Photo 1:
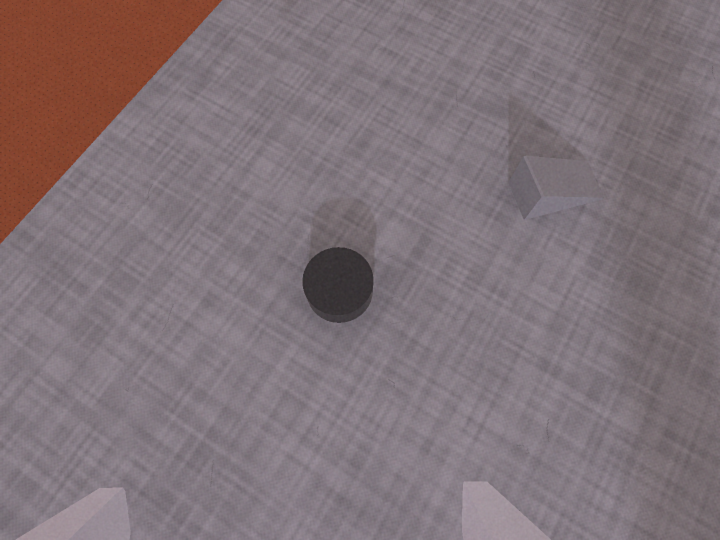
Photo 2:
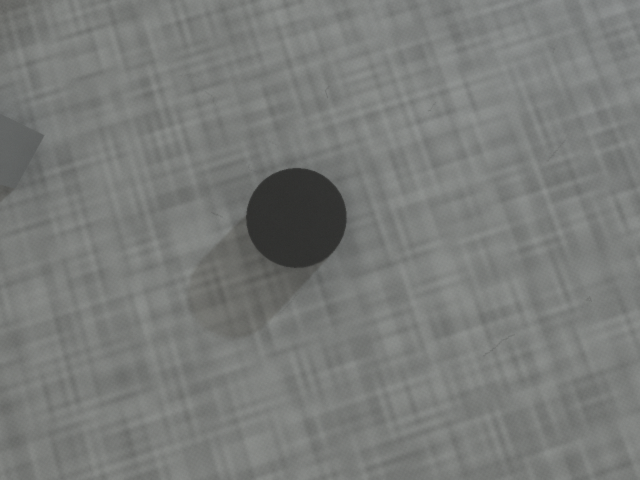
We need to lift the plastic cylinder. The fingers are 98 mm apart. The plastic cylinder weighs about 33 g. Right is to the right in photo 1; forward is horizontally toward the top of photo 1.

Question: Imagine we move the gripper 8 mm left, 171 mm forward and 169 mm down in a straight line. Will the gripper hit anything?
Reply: Yes
